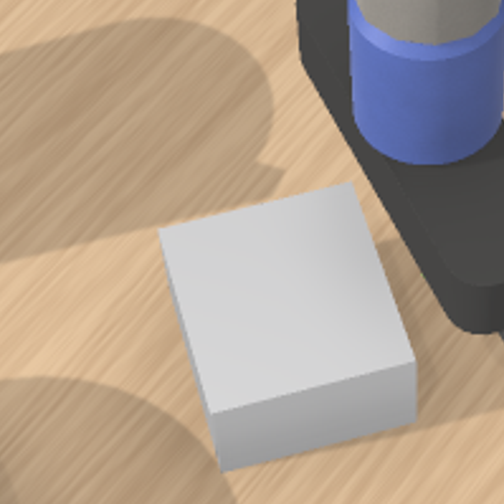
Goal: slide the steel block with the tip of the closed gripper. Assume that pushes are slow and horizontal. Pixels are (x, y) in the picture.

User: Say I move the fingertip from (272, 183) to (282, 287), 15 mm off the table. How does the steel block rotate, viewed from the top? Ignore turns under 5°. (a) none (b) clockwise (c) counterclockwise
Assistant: a

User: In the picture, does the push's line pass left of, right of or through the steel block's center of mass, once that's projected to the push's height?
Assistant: Through it

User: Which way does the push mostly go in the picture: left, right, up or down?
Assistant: down
